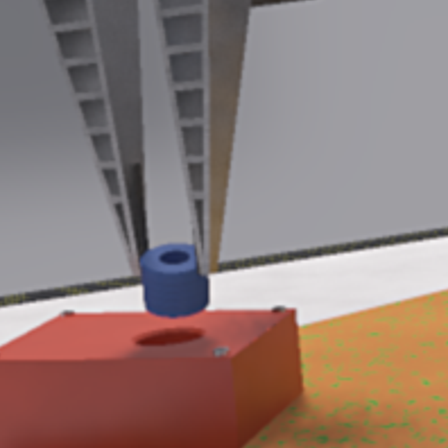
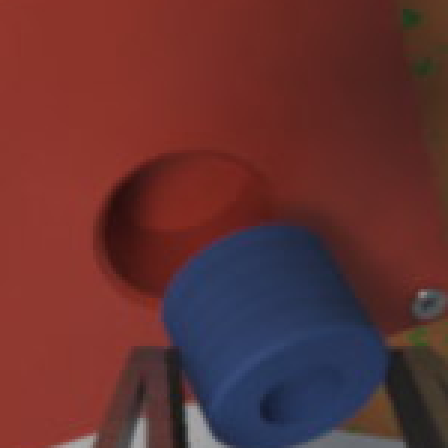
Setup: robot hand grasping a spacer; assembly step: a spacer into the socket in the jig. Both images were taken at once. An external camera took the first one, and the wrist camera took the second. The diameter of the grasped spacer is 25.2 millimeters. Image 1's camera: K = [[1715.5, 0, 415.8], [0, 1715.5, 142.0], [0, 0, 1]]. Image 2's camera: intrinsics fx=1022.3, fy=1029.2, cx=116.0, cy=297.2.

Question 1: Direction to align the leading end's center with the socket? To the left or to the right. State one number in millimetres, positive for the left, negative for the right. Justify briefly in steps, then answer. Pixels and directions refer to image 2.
Leading end at (246, 291), socket at (189, 236)
Gap along the axis ≈ 13.9 mm
Pushed straight in, it lands at (230, 236)
Its miss has a component of 40.6 px to the right
Scale that way ≈ 6.71 px/mm
Offset = 40.6 / 6.71 = 6.1 mm
Answer: +6.1

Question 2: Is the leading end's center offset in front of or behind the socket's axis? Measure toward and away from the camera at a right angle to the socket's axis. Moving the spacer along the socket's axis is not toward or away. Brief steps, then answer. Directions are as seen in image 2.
Image 2: leading end at (246, 291), socket at (189, 236)
Image 1: leading end at (177, 301), socket at (168, 336)
Let g be the gap along the axis, d the offset away from image 2's camera, and s the offset to the right in image 2
s ≈ 6.0 mm
In image 2 it looks 9.2 mm out along the axis: 0.56 g + 0.83 d - 0.03 s = 9.2
In image 1 it looks 12.5 mm out along the axis: 0.97 g - 0.19 d - 0.11 s = 12.5
Solving: g = 13.9 mm, d = 1.9 mm
Answer: behind

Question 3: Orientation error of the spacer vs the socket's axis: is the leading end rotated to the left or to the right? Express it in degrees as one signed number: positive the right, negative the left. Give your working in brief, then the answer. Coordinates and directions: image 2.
Leading end at (246, 291)
10 mm back along its center line: (274, 344)
If it were straight, that would be at (259, 336)
The difference has a component of 13.3 px to the right
At about 7.63 px/mm, that's 13.3 / 7.63 = 1.7 mm
Its tail end leans asin(1.7 / 10) = 10° that way, so its leading end points to the left
Answer: -10

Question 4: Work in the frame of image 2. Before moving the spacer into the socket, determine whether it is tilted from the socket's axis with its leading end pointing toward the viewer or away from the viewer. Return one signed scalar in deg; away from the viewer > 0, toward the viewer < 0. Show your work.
If it were straight, the spacer would be seen about 38° from end-on
It's seen about 53° from end-on
Its tail end leans 53 - 38 = 15° away from the viewer, so its leading end points toward the viewer
Answer: -15
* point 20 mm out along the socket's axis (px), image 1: (163, 284)
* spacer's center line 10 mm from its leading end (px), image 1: (175, 278)
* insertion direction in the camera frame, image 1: [0.08, 0.99, 0.13]
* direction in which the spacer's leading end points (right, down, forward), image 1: [-0.01, 0.92, 0.40]
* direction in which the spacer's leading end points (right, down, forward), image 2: [-0.29, -0.71, 0.64]
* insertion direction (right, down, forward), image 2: [-0.07, -0.60, 0.80]
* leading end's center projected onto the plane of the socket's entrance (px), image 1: (180, 338)
